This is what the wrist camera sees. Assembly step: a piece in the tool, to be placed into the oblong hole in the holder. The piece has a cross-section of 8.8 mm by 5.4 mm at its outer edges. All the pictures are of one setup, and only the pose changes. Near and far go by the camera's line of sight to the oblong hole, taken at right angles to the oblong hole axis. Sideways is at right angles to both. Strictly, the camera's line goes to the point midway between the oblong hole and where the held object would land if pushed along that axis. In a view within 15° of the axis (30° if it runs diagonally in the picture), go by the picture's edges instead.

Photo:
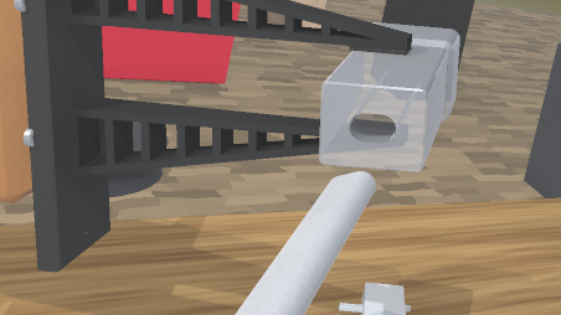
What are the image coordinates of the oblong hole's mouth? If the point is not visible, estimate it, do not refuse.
[372, 128]
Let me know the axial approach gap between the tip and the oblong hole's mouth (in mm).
27.9 mm

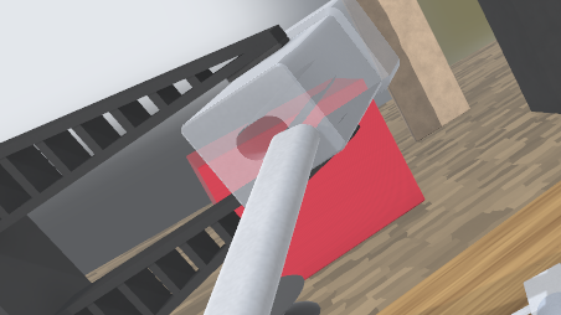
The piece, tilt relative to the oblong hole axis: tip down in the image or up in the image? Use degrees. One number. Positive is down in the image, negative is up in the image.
-9
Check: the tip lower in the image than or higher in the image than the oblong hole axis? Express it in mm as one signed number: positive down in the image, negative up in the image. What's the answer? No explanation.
+0.2
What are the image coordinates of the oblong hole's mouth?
[263, 138]
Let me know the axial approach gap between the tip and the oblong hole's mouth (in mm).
0.7 mm

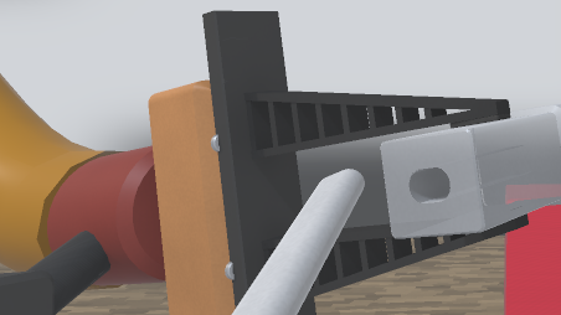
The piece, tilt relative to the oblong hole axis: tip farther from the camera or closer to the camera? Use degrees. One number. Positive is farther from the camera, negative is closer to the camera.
+24
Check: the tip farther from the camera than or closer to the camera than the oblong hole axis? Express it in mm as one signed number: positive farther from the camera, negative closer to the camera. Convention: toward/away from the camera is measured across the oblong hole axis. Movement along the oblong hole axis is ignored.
+7.3
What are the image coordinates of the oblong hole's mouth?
[429, 185]
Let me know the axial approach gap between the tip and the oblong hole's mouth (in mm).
15.1 mm

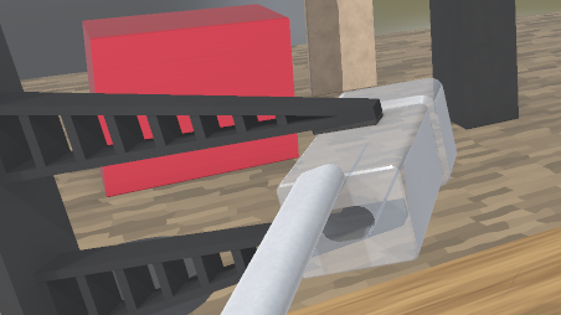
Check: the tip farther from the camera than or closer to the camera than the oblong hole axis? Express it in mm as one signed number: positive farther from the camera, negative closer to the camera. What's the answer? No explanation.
-5.4
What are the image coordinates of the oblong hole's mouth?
[347, 223]
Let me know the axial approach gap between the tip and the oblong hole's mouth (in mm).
0.4 mm

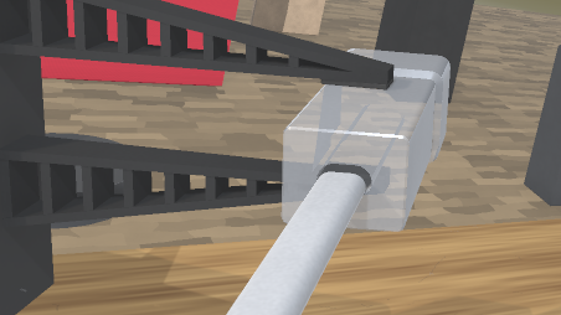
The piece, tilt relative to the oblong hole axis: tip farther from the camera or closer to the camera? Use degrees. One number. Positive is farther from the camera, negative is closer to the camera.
0
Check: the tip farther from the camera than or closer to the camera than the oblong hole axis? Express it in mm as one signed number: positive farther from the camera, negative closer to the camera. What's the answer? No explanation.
0.0
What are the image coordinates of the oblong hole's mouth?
[344, 181]
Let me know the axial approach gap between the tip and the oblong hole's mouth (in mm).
1.9 mm

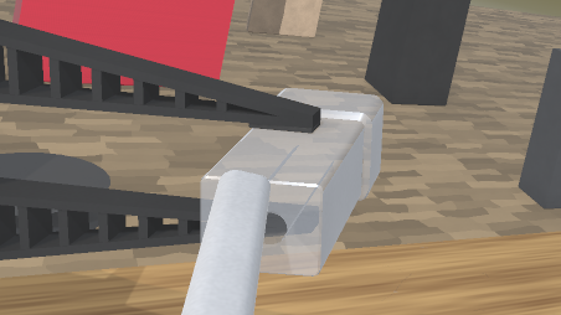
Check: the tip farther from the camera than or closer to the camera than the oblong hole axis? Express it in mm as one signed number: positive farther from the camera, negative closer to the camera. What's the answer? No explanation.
-9.9
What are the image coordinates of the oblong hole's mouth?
[260, 227]
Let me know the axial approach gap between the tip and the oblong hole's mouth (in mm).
7.1 mm
